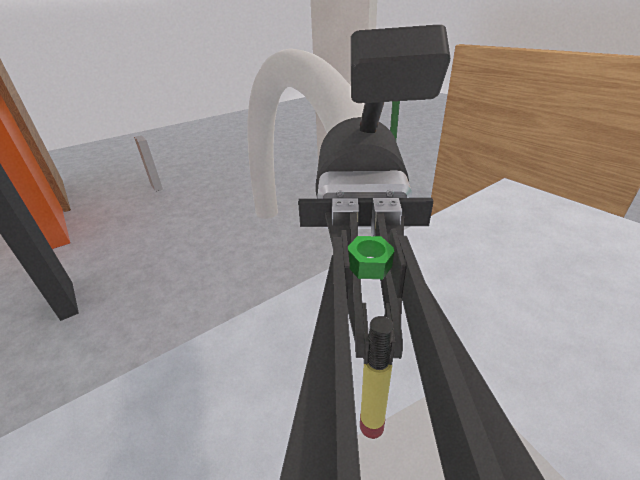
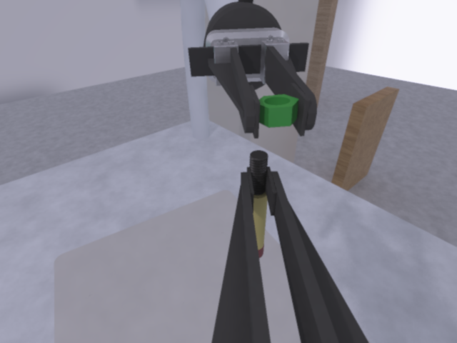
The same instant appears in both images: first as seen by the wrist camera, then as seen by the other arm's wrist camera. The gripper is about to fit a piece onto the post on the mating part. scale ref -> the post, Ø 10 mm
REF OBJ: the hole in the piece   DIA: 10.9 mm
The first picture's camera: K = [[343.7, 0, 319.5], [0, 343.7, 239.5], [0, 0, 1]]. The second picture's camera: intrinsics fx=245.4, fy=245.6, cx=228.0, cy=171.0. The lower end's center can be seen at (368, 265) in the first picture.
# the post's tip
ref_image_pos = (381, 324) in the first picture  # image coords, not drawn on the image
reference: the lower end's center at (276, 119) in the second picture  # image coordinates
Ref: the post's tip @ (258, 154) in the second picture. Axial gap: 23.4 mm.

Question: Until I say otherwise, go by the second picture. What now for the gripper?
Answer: Tilt the piece's rear end 2.8° right, pivoting on its lower end. Move the piece 7.1 mm left and 8.1 mm away from the camera. Then slide it straight on.

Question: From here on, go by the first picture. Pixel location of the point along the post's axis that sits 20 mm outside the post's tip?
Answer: (385, 288)

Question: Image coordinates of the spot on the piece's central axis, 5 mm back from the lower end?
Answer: (370, 255)

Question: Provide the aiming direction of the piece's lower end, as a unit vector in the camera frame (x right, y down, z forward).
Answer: [-0.01, 0.80, 0.60]

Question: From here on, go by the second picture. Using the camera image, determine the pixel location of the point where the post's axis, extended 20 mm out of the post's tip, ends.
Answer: (260, 118)

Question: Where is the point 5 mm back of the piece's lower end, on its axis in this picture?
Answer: (276, 108)

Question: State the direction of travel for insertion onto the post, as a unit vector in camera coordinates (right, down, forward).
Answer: [0.03, 0.81, 0.58]

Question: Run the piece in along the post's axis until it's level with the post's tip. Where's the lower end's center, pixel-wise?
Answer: (272, 163)

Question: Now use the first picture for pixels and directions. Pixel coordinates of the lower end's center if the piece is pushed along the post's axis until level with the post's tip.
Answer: (366, 307)

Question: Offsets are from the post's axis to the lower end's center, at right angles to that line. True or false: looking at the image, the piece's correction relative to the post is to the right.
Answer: True

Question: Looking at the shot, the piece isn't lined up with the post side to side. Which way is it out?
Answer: Left
